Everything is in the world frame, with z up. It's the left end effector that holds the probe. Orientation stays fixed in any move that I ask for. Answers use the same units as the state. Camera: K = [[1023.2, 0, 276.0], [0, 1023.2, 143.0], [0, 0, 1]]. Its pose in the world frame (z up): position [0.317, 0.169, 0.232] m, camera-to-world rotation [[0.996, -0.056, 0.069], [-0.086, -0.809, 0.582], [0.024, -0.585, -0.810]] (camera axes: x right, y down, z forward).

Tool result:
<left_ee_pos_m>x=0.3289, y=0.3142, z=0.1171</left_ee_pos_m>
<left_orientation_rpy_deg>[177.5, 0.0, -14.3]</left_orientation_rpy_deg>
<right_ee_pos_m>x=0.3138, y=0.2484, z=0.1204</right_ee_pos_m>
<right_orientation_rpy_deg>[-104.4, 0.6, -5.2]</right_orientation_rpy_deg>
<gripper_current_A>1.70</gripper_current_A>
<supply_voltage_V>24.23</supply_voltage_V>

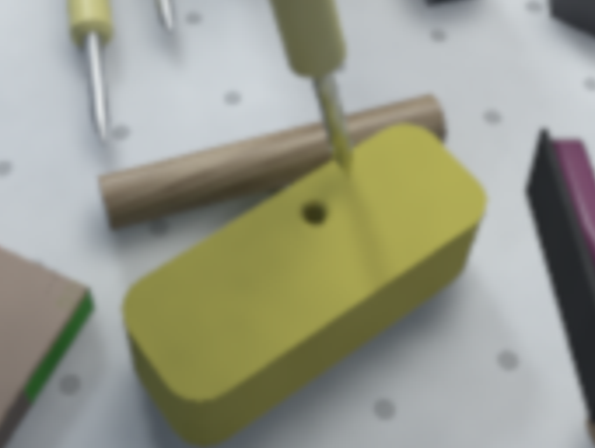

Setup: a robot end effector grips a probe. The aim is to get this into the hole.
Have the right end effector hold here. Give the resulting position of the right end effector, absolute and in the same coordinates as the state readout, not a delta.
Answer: x=0.3138, y=0.2484, z=0.1204
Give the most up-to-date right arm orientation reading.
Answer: [-104.4, 0.6, -5.2]
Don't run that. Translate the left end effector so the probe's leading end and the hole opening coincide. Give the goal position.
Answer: x=0.3197, y=0.3043, z=0.1168
